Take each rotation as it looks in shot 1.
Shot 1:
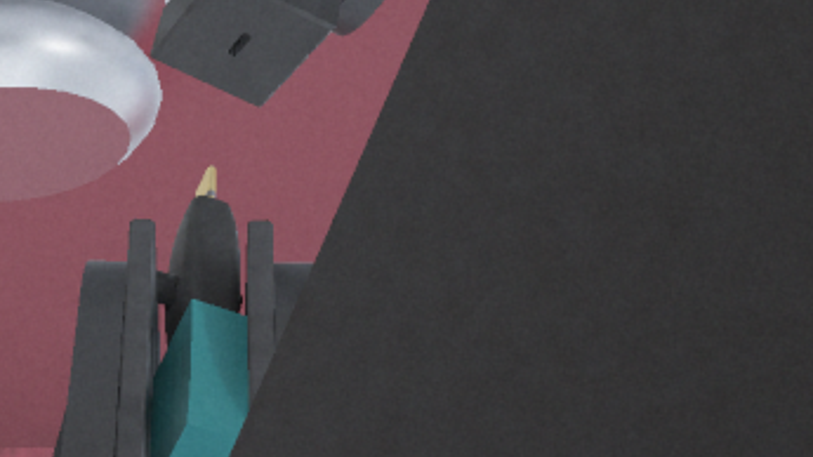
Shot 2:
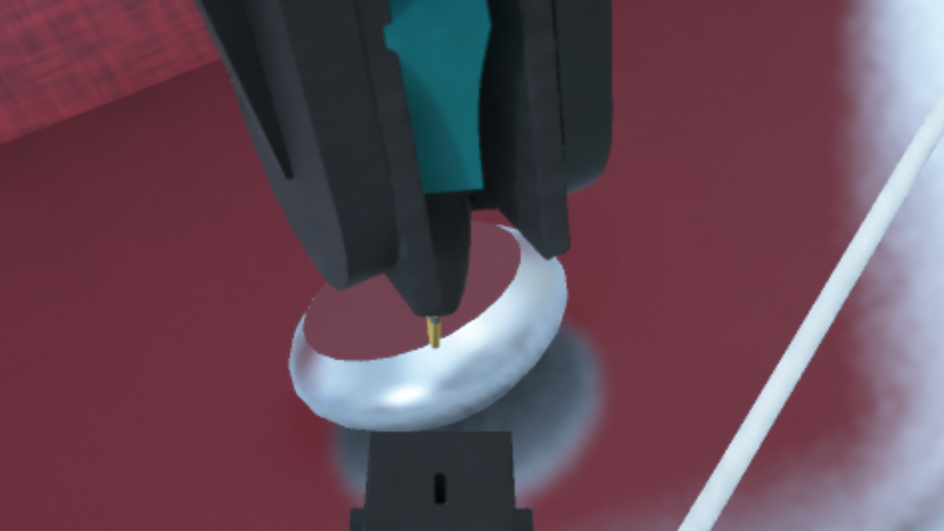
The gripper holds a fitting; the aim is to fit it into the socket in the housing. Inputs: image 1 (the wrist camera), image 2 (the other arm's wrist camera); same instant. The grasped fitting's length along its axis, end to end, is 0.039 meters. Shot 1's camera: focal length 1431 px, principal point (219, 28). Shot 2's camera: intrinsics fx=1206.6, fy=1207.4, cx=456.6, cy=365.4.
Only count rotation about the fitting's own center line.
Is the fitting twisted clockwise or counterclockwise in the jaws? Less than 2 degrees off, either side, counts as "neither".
clockwise

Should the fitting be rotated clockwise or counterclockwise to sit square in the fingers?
counterclockwise
